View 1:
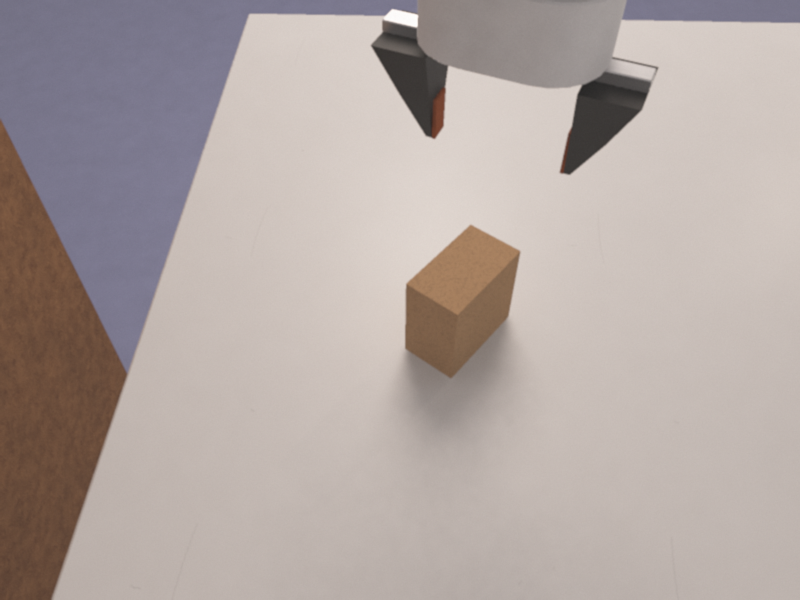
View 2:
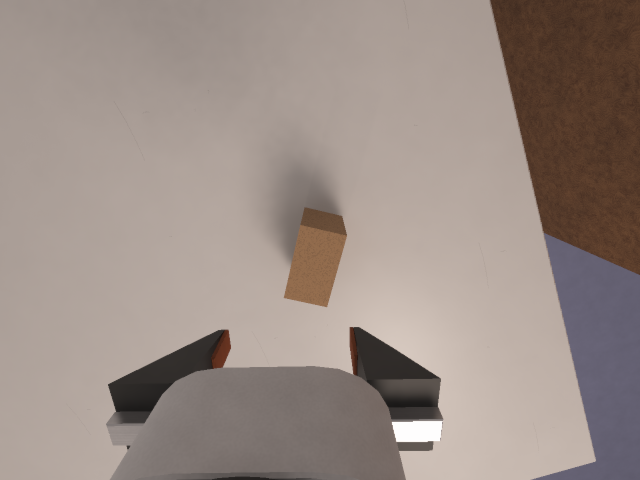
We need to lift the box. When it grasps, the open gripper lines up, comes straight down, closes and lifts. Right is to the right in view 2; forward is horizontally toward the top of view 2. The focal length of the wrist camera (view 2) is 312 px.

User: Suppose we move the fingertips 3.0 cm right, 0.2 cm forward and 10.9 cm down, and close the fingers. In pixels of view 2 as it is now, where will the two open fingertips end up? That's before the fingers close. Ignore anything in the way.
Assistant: [301, 256] and [374, 254]

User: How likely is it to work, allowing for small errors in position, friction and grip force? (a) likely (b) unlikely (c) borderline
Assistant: b

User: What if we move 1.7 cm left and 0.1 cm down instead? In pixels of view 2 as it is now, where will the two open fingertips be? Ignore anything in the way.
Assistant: [196, 337] and [315, 335]

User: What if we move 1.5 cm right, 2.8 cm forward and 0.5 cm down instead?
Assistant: [257, 285] and [379, 282]

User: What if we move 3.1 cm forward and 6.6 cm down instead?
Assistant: [252, 239] and [342, 237]

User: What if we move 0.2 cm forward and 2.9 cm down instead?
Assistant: [243, 305] and [345, 303]

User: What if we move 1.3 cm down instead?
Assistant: [236, 323] and [347, 321]

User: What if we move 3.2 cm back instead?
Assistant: [235, 388] and [347, 386]

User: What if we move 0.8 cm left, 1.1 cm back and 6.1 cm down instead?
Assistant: [243, 297] and [329, 296]

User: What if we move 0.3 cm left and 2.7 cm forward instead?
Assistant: [219, 291] and [345, 288]
